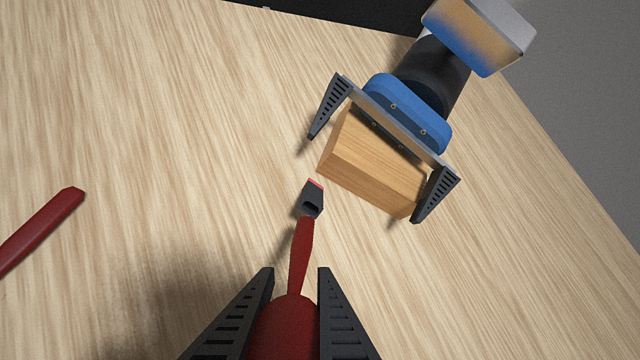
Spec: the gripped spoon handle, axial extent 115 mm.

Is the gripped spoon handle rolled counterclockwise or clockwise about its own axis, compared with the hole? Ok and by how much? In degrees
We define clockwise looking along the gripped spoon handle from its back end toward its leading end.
36 degrees counterclockwise
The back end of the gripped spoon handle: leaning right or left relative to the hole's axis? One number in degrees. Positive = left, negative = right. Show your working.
Leading end at (306, 218)
50 mm back along its center line: (299, 261)
If it were straight, that would be at (300, 260)
The difference has a component of 1.0 px left
At about 2.06 px/mm, that's 1.0 / 2.06 = 0.5 mm
Its back end leans asin(0.5 / 50) = 1° that way, so its leading end points right
Answer: +1
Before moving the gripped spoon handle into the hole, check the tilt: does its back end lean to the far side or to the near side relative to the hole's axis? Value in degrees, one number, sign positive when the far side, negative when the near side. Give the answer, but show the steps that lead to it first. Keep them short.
If it were straight, the gripped spoon handle would be seen about 24° from end-on
It's seen about 25° from end-on
Its back end leans 25 - 24 = 1° to the far side, so its leading end points to the near side
Answer: +1
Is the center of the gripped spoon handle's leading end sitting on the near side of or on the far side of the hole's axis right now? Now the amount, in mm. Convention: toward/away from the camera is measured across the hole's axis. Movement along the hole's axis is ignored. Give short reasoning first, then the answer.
Leading end at (306, 218), hole at (310, 208)
Gap along the axis ≈ 9.8 mm
Pushed straight in, it lands at (307, 213)
Its miss has a component of 5.2 px to the far side
Scale that way ≈ 1.31 px/mm
Offset = 5.2 / 1.31 = 4.0 mm
Answer: 4.0 mm to the far side
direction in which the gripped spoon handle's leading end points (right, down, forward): [0.02, -0.27, 0.96]
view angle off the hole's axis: 21 degrees
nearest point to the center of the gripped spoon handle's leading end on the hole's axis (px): (309, 213)
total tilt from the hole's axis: 1 degree
